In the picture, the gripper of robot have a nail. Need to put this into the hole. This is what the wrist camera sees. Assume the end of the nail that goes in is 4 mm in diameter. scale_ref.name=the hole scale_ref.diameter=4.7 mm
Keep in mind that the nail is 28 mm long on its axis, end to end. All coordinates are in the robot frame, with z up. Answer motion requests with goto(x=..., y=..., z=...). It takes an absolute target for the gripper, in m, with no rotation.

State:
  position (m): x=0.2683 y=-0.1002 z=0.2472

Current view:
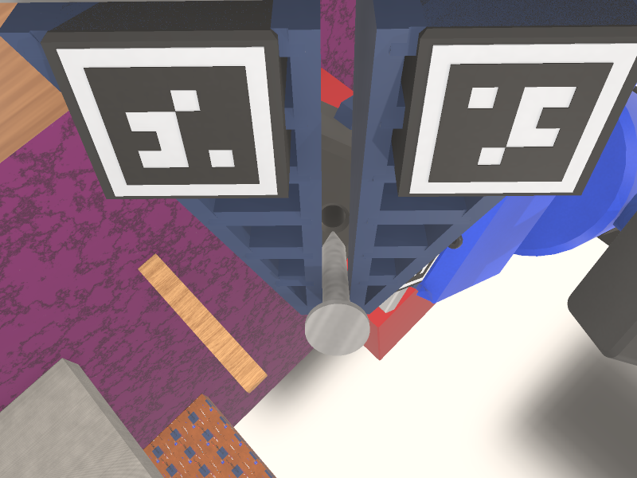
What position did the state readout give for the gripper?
x=0.2683 y=-0.1002 z=0.2472
